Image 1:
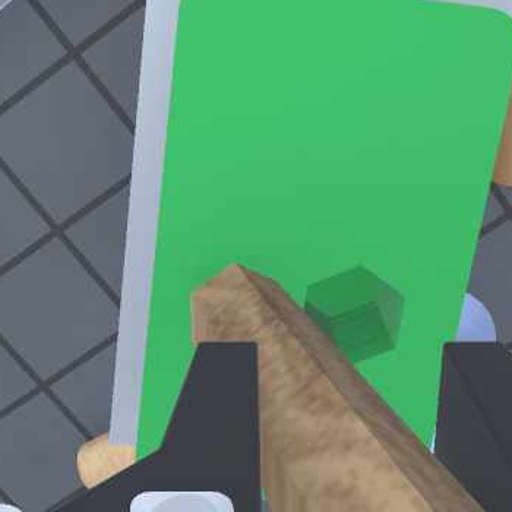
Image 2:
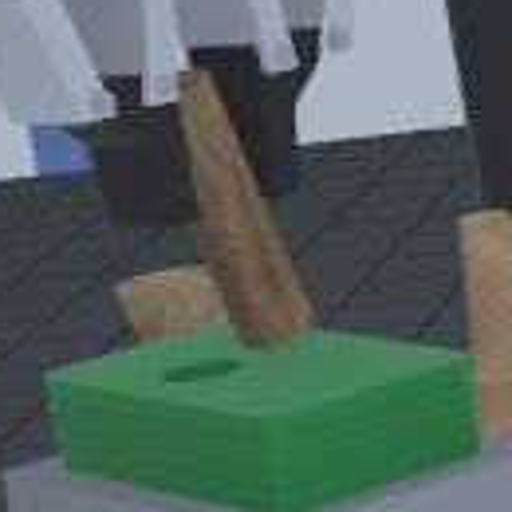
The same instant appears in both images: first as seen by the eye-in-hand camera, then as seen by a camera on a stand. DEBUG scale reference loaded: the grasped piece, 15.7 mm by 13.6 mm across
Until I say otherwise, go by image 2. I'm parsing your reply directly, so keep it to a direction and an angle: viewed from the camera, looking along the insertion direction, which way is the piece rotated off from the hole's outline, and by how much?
counterclockwise 7°
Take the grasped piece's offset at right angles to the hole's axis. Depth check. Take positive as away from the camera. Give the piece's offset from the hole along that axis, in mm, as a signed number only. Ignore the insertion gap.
+9.2
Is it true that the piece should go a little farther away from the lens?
No
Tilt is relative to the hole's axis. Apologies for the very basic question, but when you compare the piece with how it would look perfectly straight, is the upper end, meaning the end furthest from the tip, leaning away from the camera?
No
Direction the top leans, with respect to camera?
Toward the camera.
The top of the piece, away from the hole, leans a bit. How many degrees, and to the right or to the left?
13° to the left
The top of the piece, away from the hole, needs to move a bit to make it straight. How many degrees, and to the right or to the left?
13° to the right
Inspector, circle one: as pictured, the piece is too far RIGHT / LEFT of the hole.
Right
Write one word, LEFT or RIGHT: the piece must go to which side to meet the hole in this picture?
LEFT
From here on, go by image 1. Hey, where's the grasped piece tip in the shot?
(234, 310)
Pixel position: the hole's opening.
(352, 317)
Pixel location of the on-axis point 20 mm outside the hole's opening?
(376, 391)
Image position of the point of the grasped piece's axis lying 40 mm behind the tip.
(355, 491)
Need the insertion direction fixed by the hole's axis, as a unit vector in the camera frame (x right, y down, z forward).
[0.00, -0.24, 0.97]
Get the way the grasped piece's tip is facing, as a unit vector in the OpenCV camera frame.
[-0.31, -0.21, 0.93]
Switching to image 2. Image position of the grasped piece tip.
(277, 330)
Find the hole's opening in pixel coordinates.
(200, 371)
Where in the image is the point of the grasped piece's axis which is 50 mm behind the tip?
(182, 113)
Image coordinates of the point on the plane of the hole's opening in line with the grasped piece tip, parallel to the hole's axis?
(280, 347)
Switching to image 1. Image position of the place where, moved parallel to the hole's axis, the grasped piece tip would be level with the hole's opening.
(235, 300)
